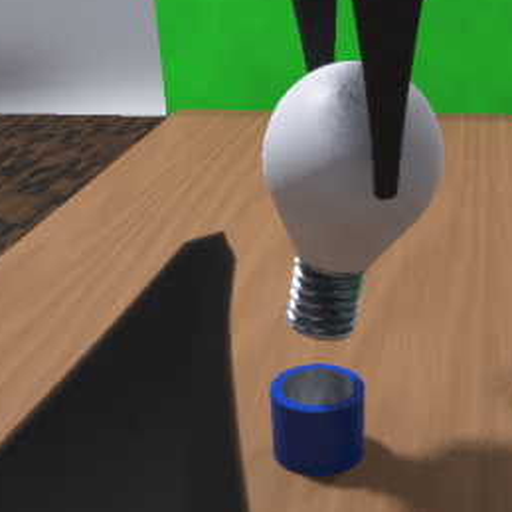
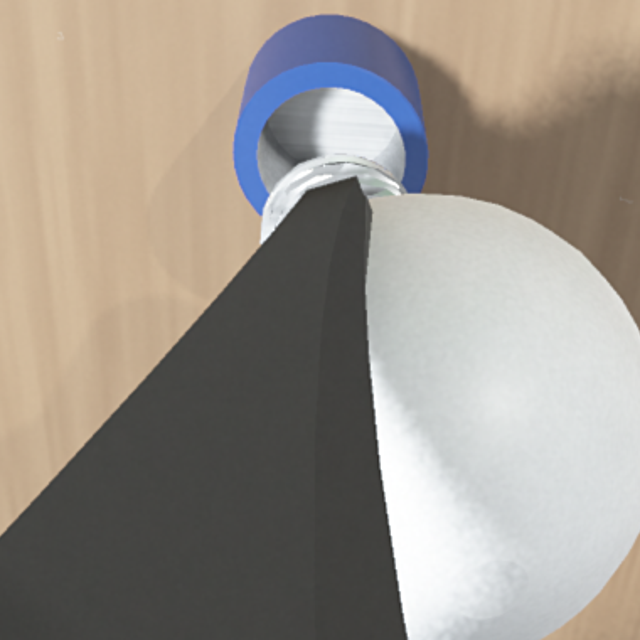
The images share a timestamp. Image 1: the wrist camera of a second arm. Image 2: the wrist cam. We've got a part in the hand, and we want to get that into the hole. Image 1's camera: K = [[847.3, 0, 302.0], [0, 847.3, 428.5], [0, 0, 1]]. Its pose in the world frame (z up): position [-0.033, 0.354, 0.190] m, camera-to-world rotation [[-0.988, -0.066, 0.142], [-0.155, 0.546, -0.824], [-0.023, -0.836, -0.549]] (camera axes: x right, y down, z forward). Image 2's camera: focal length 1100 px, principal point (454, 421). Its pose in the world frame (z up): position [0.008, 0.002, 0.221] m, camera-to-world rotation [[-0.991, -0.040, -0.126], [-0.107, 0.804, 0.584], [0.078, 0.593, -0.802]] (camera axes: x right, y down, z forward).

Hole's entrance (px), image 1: (317, 386)
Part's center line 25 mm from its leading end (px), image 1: (332, 259)
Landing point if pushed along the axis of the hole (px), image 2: (337, 161)
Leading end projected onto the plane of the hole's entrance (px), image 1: (320, 387)
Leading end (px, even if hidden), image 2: (336, 224)
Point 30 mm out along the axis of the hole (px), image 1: (316, 313)

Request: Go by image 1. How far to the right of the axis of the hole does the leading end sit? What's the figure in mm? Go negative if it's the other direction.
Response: 1.1

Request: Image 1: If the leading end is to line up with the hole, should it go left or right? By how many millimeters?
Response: Left, 1.1 mm
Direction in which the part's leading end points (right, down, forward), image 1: [-0.17, 0.82, 0.54]
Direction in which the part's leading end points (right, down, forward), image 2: [-0.26, -0.57, 0.78]
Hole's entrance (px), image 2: (331, 160)
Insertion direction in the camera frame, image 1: [0.02, 0.84, 0.55]

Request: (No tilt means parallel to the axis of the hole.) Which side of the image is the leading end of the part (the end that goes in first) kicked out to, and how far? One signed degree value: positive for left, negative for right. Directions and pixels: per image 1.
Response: 10.9°

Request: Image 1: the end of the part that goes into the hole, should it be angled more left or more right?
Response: right
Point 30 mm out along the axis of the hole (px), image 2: (329, 234)
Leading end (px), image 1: (319, 325)
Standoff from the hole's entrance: 25.7 mm

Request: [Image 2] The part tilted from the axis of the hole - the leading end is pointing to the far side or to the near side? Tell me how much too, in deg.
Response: Far side, 1.4°
